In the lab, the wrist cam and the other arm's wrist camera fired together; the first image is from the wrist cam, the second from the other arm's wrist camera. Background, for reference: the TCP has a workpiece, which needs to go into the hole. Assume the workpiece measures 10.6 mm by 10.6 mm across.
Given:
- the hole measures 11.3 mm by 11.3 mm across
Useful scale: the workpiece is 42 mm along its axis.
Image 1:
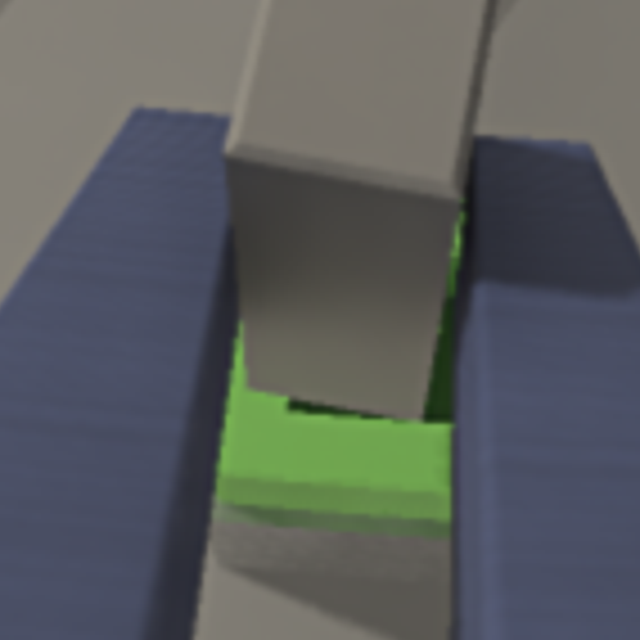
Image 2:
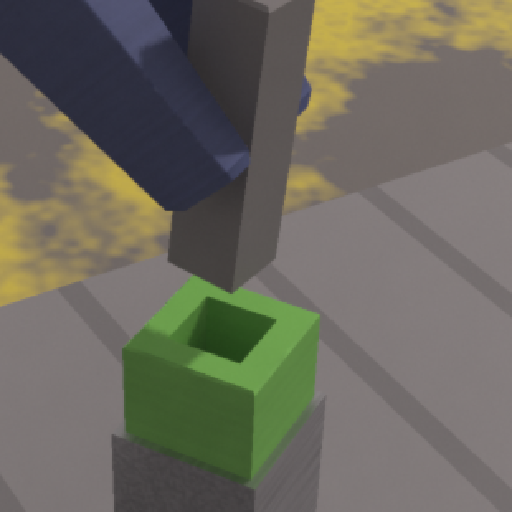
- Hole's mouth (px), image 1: (380, 335)
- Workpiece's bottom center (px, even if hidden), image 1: (350, 327)
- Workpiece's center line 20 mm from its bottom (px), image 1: (355, 225)
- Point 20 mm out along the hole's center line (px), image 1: (389, 269)
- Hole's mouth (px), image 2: (223, 329)
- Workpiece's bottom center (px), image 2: (221, 262)
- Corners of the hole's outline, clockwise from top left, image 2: (207, 296), (277, 319), (240, 364), (167, 338)
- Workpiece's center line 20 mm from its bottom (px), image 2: (237, 139)
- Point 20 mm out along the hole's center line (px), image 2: (226, 209)
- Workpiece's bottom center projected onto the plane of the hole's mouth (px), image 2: (220, 318)
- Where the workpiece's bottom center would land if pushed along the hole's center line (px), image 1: (348, 355)
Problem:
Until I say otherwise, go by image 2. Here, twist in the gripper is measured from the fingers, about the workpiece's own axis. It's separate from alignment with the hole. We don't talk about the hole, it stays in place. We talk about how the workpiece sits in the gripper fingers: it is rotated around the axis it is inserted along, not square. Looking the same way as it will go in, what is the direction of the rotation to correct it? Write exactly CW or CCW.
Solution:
CCW
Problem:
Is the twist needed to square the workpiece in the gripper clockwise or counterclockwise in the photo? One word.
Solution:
counterclockwise
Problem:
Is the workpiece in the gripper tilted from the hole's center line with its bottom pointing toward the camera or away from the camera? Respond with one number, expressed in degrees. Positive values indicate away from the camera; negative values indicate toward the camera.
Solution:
+2.0
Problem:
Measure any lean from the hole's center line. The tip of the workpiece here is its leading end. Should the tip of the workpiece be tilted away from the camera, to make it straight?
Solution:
No
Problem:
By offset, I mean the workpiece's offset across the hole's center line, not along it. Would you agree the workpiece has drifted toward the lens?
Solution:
No
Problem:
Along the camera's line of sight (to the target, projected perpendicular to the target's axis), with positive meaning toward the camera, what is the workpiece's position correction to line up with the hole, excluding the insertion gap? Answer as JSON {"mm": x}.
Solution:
{"mm": 2}
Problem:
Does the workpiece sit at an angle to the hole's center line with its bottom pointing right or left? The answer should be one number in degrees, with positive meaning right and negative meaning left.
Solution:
-4.6
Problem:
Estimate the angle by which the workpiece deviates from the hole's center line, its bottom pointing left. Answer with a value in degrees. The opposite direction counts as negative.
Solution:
+4.6
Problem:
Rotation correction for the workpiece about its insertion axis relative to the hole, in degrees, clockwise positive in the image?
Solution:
-6.8
